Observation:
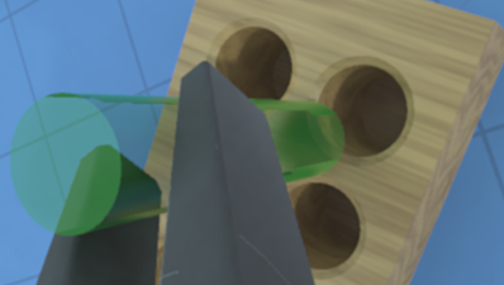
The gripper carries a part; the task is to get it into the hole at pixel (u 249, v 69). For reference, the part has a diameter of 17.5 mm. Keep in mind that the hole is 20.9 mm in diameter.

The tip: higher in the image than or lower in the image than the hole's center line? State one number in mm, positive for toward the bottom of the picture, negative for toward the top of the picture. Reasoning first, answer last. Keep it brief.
Tip at (309, 138), hole at (249, 69)
Gap along the axis ≈ 0.2 mm
Pushed straight in, it lands at (309, 138)
Its miss has a component of 68.0 px toward the bottom of the picture
Scale that way ≈ 4.26 px/mm
Offset = 68.0 / 4.26 = 16.0 mm
=> 16.0
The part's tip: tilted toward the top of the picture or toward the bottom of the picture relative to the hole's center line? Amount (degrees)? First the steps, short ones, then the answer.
Tip at (309, 138)
50 mm back along its center line: (203, 149)
If it were straight, that would be at (203, 149)
The difference has a component of 0.0 px toward the bottom of the picture
At about 5.97 px/mm, that's 0.0 / 5.97 = 0.0 mm
Its rear end leans asin(0.0 / 50) = 0° that way
=> 0°
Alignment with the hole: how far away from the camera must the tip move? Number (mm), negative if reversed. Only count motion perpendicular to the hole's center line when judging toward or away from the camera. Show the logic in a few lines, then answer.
Tip at (309, 138), hole at (249, 69)
Gap along the axis ≈ 0.2 mm
Pushed straight in, it lands at (309, 138)
Its miss has a component of 62.7 px nearer to the camera
Scale that way ≈ 3.92 px/mm
Offset = 62.7 / 3.92 = 16.0 mm
=> 16.0
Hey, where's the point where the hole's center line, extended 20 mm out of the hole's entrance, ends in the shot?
(209, 64)
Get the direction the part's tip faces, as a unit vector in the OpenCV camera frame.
[0.47, -0.07, 0.88]
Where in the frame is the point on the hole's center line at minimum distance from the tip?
(248, 69)
